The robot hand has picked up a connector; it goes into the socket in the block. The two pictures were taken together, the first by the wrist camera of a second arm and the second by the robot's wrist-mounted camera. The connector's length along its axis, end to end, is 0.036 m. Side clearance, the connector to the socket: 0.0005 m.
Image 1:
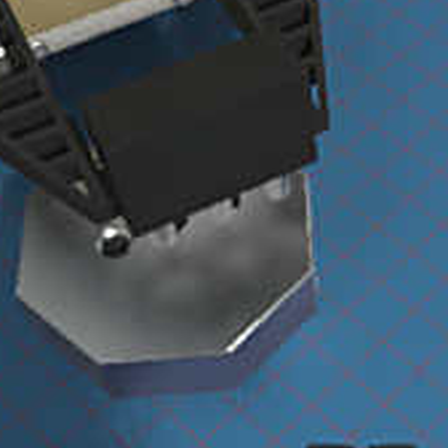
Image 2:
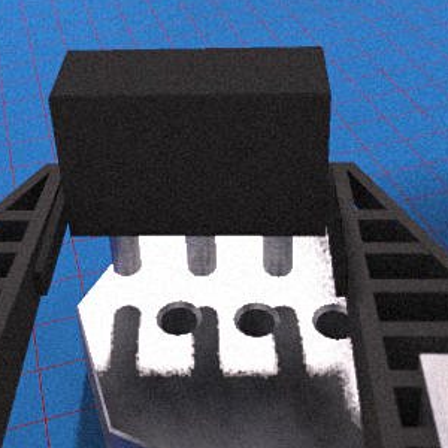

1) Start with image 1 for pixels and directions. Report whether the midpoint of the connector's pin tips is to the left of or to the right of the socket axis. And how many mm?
9.7 mm right
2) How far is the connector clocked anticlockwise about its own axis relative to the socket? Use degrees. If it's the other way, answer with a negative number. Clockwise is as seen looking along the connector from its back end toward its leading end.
1
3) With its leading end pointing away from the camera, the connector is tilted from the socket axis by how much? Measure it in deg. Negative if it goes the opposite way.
0
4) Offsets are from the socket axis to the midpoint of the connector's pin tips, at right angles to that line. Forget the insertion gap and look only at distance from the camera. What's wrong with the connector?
Too close to the camera.
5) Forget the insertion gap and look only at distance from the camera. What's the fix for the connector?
Move it away from the camera.
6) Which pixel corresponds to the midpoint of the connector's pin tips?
(221, 214)
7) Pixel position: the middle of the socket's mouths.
(171, 220)
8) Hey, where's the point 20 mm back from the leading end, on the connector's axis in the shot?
(207, 147)
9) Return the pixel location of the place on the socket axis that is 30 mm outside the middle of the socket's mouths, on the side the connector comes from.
(144, 119)
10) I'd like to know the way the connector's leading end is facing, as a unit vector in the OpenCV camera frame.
[0.03, 0.54, 0.84]
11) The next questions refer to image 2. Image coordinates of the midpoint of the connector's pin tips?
(202, 266)
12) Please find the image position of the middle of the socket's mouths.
(256, 319)
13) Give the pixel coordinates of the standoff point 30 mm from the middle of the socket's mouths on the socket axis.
(254, 161)
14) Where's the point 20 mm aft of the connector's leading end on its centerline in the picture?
(196, 165)
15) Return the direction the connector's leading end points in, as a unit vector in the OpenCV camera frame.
[0.05, 0.87, 0.49]
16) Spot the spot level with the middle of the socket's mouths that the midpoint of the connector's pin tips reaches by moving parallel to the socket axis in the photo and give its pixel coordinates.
(203, 287)
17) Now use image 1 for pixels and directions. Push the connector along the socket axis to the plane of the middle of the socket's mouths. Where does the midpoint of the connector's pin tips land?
(224, 227)
